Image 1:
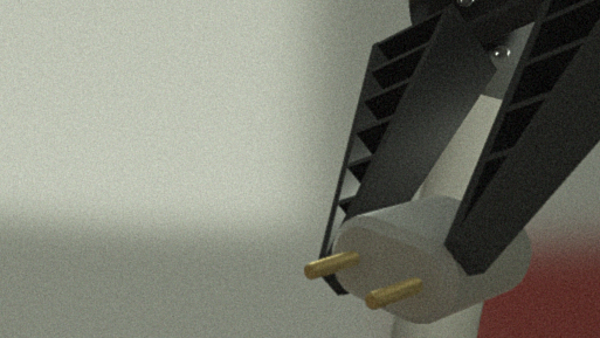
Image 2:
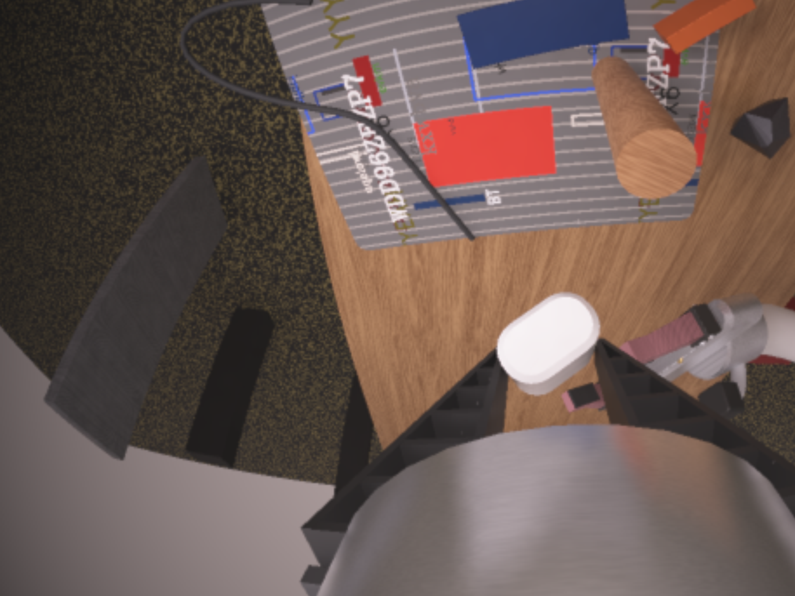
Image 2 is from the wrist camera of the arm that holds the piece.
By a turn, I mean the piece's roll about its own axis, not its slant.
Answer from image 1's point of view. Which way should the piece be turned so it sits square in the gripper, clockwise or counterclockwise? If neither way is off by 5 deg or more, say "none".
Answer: Counterclockwise
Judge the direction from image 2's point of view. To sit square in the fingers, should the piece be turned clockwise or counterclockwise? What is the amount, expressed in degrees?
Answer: Clockwise, 31 deg
